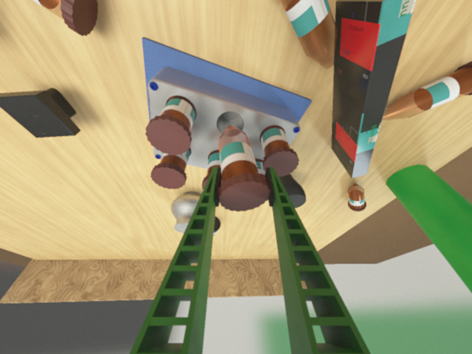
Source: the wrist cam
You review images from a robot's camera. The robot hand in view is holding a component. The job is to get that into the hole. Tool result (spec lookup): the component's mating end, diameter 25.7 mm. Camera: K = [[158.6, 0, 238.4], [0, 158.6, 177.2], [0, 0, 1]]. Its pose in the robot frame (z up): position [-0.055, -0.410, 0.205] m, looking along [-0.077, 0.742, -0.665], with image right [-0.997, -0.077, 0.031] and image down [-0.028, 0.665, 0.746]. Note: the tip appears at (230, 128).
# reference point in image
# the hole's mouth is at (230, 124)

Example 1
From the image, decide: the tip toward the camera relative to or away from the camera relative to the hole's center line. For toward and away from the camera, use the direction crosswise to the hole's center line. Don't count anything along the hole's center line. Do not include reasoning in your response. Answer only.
toward
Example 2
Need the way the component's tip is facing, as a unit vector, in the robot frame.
[0.11, 0.01, -0.99]
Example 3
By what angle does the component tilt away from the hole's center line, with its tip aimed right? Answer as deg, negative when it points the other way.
-6
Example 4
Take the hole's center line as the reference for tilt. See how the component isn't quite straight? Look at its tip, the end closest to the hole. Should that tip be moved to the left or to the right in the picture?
Right
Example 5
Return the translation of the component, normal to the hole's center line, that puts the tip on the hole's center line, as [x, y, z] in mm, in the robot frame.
[0.3, 3.3, 0.0]
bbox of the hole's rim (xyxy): [216, 111, 244, 136]
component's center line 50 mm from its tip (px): (237, 164)
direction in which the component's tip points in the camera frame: [-0.14, -0.74, 0.66]
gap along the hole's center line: 11.8 mm
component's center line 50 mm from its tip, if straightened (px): (230, 164)
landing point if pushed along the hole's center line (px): (230, 121)
